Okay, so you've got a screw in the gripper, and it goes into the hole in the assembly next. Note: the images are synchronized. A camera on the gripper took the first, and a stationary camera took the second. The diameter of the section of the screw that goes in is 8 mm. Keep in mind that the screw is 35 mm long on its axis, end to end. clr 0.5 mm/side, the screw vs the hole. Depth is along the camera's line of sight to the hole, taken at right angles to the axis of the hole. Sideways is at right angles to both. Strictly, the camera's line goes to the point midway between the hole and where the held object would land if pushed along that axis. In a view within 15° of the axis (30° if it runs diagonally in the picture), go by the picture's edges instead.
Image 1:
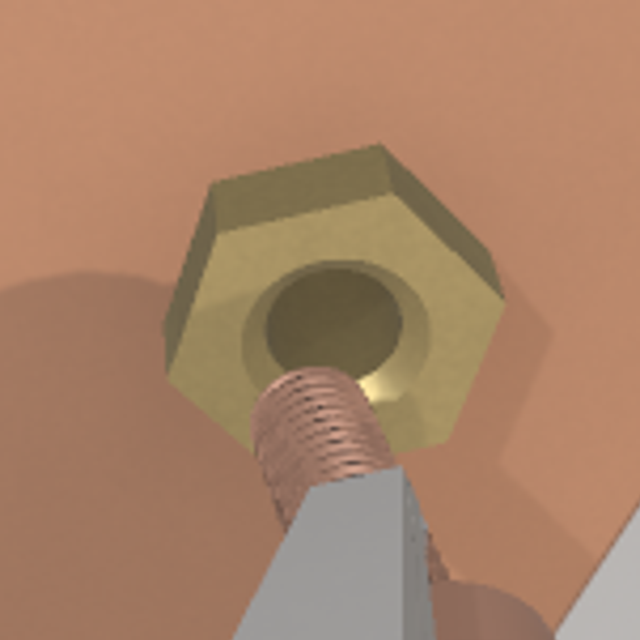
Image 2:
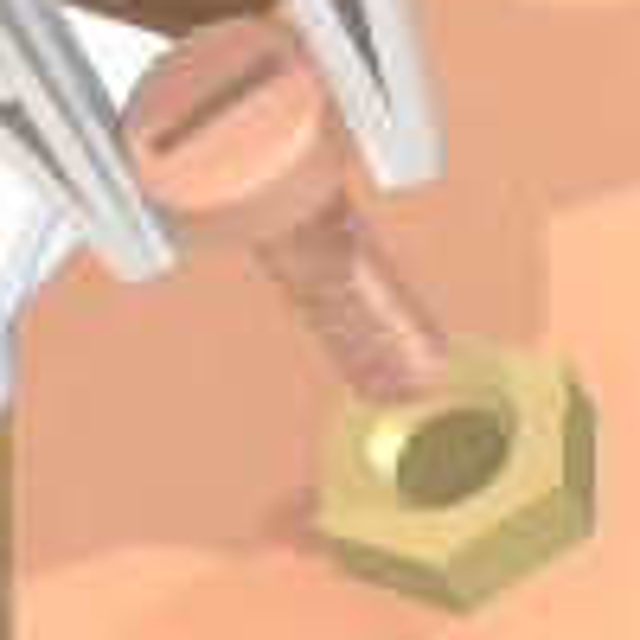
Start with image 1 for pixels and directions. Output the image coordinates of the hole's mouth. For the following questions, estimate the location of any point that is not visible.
(336, 342)
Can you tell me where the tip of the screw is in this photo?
(308, 418)
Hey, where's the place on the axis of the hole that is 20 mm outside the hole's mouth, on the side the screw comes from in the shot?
(371, 529)
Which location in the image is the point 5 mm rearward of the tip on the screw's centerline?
(325, 460)
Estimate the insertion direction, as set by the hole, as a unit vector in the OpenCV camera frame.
[-0.09, -0.45, 0.89]
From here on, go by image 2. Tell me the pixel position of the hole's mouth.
(442, 444)
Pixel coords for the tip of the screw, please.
(402, 363)
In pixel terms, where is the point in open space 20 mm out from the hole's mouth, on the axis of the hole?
(339, 281)
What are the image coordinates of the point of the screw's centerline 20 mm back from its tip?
(300, 221)
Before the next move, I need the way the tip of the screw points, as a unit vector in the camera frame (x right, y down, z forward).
[0.34, 0.44, 0.83]
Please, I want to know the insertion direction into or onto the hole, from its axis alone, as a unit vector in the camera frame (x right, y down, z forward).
[0.36, 0.55, 0.76]
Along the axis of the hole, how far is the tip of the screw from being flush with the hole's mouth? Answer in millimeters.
7 mm
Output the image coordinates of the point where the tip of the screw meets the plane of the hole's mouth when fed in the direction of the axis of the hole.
(437, 418)
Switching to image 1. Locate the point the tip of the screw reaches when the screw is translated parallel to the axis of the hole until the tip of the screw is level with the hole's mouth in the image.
(299, 357)
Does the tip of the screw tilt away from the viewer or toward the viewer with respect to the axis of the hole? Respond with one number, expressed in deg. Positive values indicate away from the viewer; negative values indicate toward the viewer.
+1.8
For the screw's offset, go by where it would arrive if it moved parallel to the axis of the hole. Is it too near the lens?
No
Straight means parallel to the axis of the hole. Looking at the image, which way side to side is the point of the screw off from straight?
Left
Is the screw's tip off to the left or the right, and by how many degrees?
The left, 7.1°
